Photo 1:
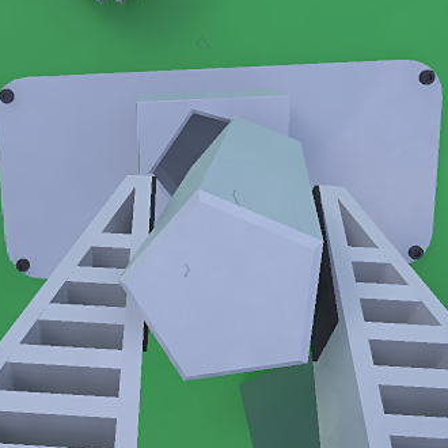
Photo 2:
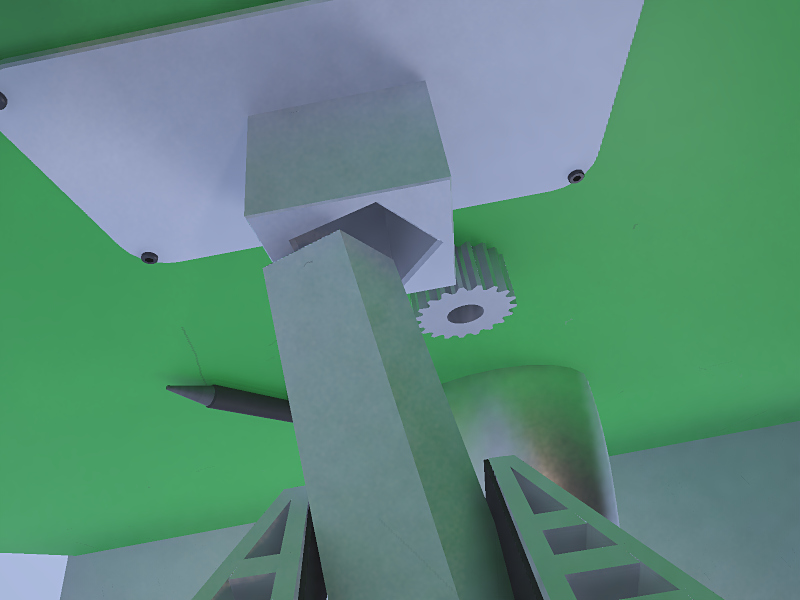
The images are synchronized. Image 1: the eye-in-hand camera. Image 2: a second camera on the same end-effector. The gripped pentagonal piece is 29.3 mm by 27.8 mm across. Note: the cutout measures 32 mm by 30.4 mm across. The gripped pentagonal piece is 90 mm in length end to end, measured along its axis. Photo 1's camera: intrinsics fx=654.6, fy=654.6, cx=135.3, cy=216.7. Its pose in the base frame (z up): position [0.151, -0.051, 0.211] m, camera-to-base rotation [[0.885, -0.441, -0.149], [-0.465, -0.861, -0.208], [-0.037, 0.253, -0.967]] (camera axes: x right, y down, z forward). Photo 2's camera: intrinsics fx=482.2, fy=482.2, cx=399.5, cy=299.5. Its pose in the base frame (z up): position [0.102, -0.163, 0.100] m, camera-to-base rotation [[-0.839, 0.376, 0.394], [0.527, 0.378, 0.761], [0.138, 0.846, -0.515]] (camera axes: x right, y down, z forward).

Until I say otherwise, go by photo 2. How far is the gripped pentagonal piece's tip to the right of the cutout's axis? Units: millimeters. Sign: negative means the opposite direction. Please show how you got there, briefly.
Tip at (327, 273), cutout at (365, 256)
Gap along the axis ≈ 2.5 mm
Pushed straight in, it lands at (326, 264)
Its miss has a component of 39.8 px to the left
Scale that way ≈ 4.39 px/mm
Offset = 39.8 / 4.39 = 9.1 mm
=> -9.1

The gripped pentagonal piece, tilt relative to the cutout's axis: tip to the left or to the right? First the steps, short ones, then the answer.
Tip at (327, 273)
50 mm back along its center line: (390, 496)
If it were straight, that would be at (344, 508)
The difference has a component of 47.5 px to the right
At about 5.8 px/mm, that's 47.5 / 5.8 = 8.2 mm
Its rear end leans asin(8.2 / 50) = 9° that way, so its tip points to the left
=> left

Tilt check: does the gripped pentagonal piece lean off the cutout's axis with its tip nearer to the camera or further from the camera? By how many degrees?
further, 2 deg

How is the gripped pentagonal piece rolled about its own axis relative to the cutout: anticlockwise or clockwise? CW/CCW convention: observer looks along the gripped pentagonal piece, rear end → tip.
clockwise

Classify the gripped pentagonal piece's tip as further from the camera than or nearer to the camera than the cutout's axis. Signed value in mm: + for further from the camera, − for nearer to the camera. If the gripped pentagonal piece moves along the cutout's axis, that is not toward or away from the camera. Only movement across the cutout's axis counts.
1.7
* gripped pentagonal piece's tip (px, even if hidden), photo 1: (249, 170)
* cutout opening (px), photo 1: (213, 171)
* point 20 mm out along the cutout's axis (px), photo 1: (220, 186)
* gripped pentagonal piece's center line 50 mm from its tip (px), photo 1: (239, 219)
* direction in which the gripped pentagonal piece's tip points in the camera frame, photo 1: [0.20, -0.26, 0.94]
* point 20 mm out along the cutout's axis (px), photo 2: (375, 333)
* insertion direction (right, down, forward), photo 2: [-0.14, -0.85, 0.52]
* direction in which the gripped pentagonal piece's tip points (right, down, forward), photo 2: [-0.30, -0.80, 0.52]
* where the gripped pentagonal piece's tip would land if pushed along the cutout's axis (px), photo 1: (247, 169)

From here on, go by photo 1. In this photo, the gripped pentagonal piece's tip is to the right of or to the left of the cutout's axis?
right
